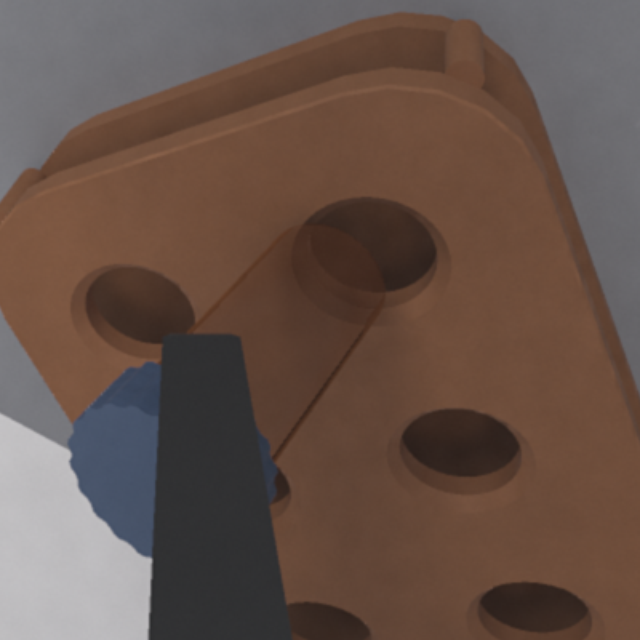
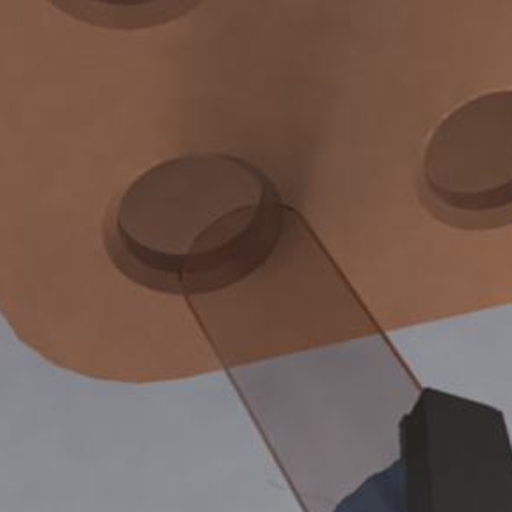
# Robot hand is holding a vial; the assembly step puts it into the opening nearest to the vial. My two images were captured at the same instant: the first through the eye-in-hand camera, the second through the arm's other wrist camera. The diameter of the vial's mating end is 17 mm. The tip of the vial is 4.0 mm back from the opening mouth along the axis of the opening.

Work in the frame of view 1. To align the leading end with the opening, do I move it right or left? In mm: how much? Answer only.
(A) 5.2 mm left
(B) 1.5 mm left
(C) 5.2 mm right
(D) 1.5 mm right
C
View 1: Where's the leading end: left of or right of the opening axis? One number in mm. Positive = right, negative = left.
-5.2
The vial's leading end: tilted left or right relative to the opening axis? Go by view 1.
Right
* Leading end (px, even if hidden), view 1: [327, 275]
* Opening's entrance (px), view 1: [369, 264]
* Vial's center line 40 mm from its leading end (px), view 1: [177, 459]
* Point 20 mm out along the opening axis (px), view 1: [356, 357]
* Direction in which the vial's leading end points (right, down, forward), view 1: [0.53, -0.42, 0.73]
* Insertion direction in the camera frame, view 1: [0.26, -0.50, 0.82]
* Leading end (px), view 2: [242, 253]
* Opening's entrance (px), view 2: [194, 226]
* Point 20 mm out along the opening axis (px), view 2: [218, 344]
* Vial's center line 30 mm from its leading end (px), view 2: [365, 450]
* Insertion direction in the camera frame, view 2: [-0.22, -0.62, 0.76]
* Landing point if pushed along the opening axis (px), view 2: [236, 232]
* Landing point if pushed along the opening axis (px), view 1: [331, 259]
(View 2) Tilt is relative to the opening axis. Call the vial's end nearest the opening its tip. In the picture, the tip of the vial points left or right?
left
